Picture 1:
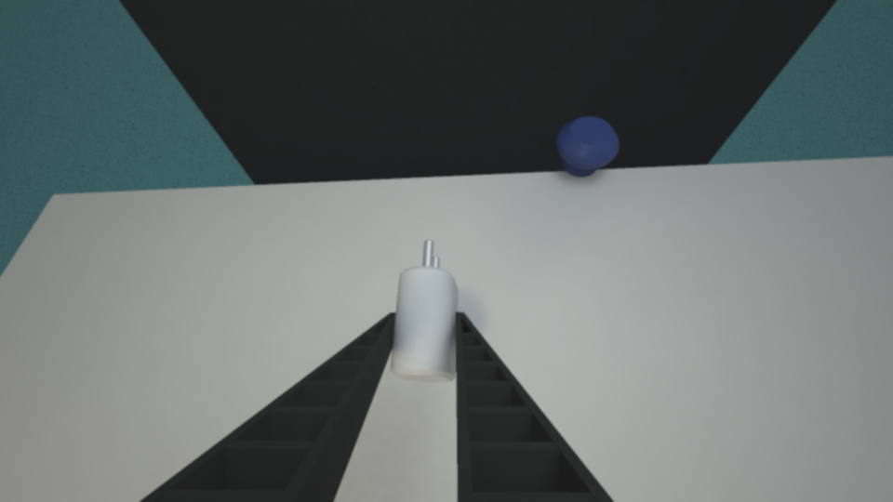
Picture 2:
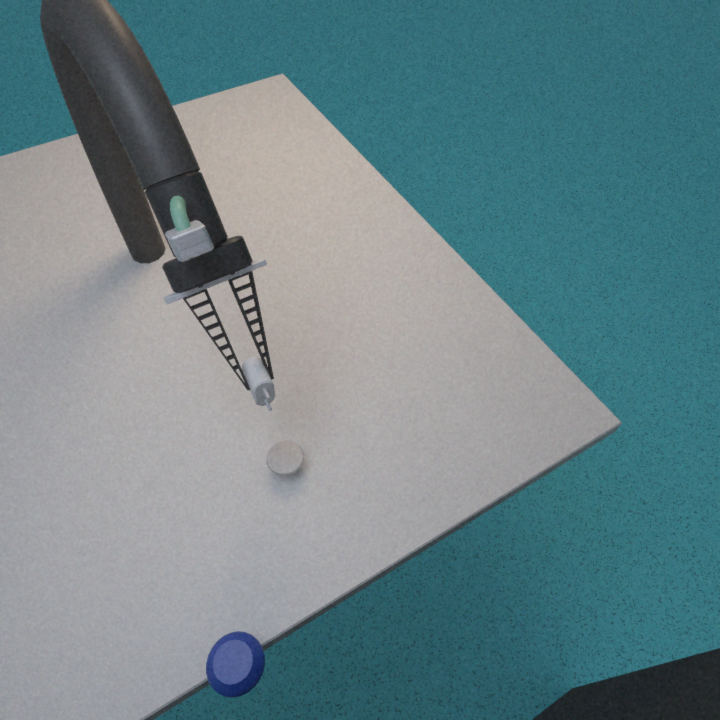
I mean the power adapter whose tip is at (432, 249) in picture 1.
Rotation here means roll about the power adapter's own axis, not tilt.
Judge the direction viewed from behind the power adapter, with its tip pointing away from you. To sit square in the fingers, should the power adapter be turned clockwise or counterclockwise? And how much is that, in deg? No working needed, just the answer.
clockwise, 6 deg
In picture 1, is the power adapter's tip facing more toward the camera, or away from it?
away
